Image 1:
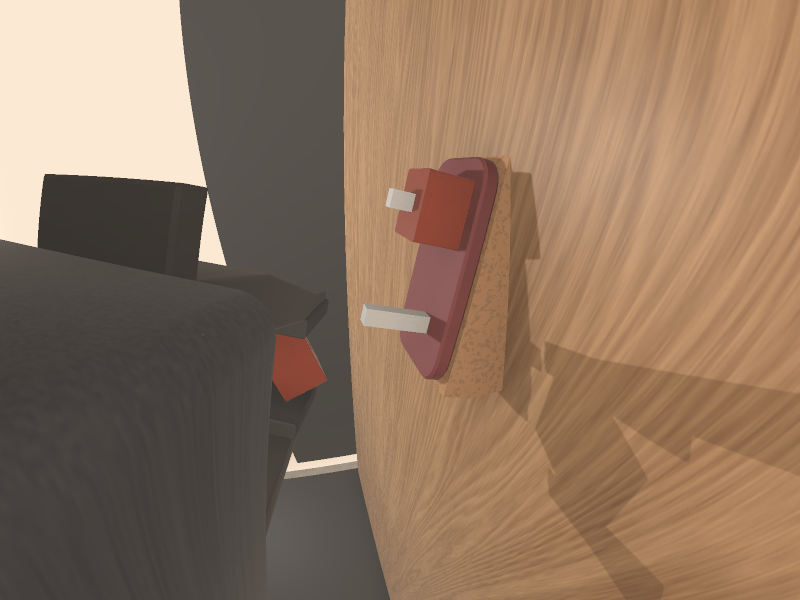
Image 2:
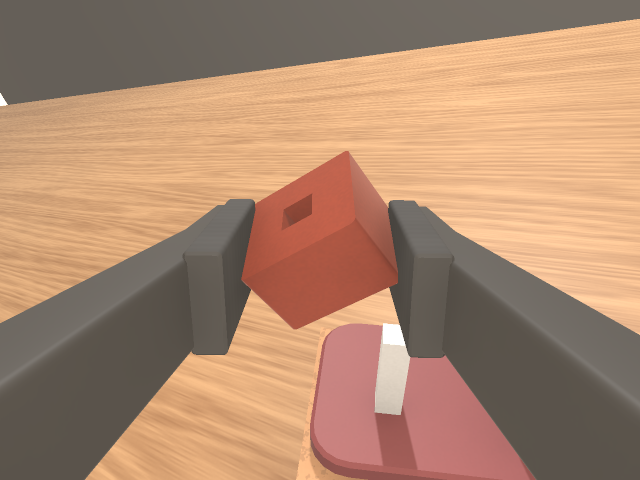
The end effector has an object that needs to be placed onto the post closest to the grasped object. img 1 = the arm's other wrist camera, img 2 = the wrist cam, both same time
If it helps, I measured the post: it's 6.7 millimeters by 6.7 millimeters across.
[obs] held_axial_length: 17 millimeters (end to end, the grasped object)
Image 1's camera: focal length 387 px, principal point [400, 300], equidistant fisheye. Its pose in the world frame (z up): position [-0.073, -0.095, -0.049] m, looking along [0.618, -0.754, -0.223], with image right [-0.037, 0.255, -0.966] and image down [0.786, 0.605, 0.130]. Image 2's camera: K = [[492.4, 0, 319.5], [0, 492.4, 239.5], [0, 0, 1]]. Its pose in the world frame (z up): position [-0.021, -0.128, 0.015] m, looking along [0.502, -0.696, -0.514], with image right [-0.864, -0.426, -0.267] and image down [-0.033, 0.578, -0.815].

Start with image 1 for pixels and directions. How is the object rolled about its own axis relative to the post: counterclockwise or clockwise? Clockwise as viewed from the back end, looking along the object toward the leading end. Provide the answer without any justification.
counterclockwise

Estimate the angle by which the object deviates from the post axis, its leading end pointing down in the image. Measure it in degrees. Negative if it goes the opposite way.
-34

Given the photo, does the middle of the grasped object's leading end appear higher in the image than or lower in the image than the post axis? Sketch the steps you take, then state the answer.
Leading end at [307, 341], post at [363, 314]
Gap along the axis ≈ 19.1 mm
Pushed straight on, it lands at [356, 347]
Its miss has a component of 33.5 px down in the image
Scale that way ≈ 2.65 px/mm
Offset = 33.5 / 2.65 = 12.6 mm
Answer: lower

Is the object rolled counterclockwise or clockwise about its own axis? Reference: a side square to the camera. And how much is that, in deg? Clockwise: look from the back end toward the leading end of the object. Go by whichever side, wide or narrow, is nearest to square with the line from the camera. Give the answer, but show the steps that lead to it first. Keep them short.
Across its leading end, its midline runs from [292, 311] to [322, 368]
Square to the camera, that would run from [292, 310] to [323, 370]
So it's rolled about 19° clockwise
Answer: 19° clockwise

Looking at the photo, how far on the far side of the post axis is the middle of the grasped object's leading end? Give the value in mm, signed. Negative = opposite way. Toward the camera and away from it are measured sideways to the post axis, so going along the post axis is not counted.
4.7

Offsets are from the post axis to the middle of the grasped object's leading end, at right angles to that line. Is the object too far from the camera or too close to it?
Too far from the camera, by 4.7 mm.
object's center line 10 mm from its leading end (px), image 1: [284, 353]
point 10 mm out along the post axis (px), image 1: [337, 310]
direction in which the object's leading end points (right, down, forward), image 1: [0.86, -0.45, 0.23]
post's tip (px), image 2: [397, 334]
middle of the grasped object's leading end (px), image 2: [342, 265]
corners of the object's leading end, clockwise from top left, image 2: [296, 252], [387, 204], [403, 282], [292, 332]
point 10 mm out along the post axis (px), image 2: [401, 302]
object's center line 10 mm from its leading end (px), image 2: [316, 234]
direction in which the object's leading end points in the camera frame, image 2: [0.56, 0.65, 0.52]
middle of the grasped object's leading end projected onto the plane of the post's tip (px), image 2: [339, 329]
